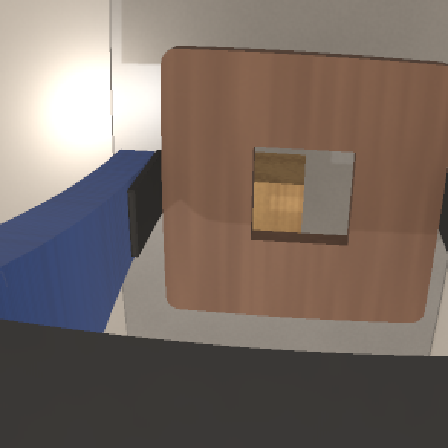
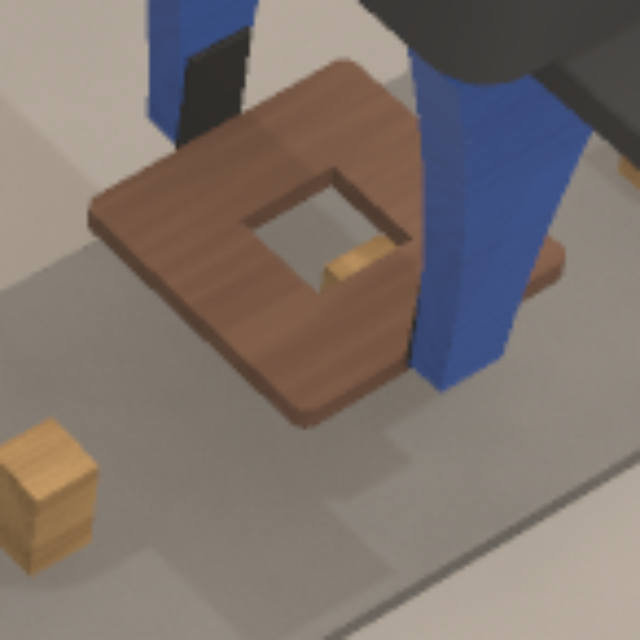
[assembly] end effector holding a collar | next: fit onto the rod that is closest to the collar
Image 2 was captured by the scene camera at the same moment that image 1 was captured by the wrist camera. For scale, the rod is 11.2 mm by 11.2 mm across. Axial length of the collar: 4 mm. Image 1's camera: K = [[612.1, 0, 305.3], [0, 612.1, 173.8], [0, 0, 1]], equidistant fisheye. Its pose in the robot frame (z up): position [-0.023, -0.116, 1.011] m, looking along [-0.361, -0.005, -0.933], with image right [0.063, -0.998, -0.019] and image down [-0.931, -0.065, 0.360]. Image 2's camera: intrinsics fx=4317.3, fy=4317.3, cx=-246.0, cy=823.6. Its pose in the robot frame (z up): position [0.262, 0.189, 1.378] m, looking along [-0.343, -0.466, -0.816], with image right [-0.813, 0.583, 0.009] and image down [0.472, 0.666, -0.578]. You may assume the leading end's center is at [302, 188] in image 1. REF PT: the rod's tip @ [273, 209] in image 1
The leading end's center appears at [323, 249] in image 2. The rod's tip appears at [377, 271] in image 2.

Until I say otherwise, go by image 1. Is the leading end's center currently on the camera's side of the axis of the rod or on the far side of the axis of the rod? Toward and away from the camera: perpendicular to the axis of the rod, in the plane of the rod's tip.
Camera's side

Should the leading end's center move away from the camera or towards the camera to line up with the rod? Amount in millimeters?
Away, 6.9 mm
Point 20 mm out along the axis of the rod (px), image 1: [265, 259]
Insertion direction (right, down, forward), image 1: [0.02, -0.36, 0.93]

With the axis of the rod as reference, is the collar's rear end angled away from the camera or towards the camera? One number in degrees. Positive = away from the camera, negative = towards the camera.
-2
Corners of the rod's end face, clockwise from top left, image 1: [246, 181], [304, 185], [300, 237], [244, 233]

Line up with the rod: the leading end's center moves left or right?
Left

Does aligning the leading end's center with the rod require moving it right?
No
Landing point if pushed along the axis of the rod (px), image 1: [303, 180]
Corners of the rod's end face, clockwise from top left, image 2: [324, 265], [381, 233], [431, 278], [373, 311]

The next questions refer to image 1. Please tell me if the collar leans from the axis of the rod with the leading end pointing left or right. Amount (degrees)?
0°
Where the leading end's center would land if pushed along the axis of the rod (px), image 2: [320, 269]
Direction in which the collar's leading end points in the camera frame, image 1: [0.01, -0.34, 0.94]

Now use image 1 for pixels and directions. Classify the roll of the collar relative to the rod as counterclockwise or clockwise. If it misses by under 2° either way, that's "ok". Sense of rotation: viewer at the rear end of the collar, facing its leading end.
ok
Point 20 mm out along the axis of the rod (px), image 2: [395, 177]
